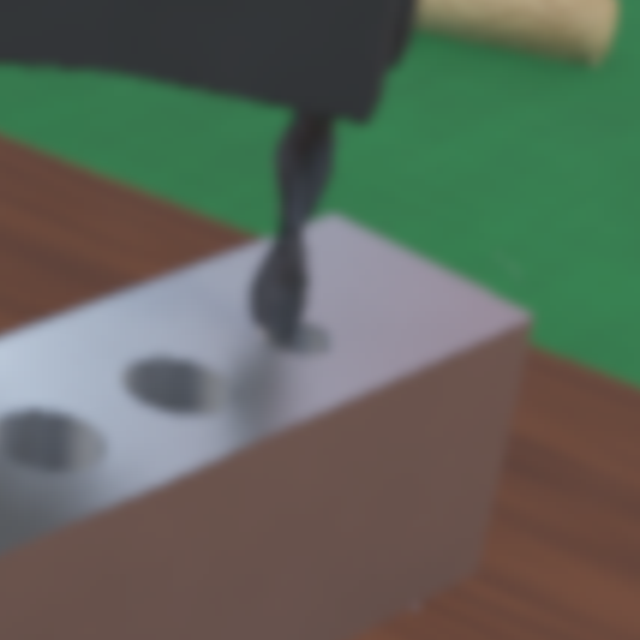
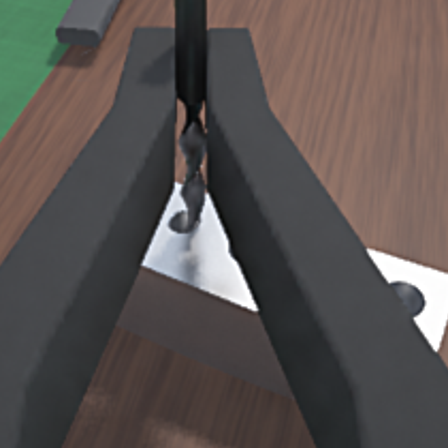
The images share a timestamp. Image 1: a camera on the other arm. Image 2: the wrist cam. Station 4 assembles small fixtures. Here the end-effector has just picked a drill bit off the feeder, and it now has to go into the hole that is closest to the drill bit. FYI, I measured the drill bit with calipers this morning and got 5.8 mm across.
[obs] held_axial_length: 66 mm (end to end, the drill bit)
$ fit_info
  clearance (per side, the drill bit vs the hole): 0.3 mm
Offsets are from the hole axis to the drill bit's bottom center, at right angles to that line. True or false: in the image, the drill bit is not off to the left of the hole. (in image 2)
True
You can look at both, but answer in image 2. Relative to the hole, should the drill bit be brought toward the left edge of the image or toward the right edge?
It should be brought toward the left edge.
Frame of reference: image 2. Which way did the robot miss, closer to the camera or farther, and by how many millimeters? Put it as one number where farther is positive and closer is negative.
-2 mm
